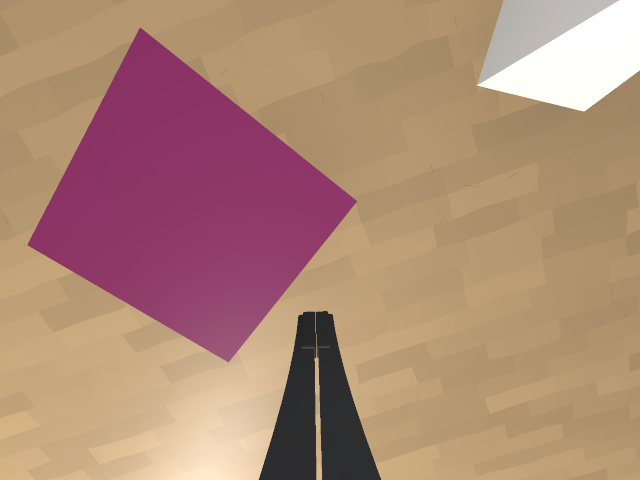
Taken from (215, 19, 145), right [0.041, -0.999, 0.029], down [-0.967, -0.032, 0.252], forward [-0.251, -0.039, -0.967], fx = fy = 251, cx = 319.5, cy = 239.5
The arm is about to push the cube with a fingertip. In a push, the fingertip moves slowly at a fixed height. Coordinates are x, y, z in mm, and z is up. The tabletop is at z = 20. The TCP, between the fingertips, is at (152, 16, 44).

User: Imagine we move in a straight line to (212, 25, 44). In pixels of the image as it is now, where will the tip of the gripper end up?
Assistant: (298, 179)

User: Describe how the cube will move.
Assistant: It slides, and turns counterclockwise by about 30° (seen from above).
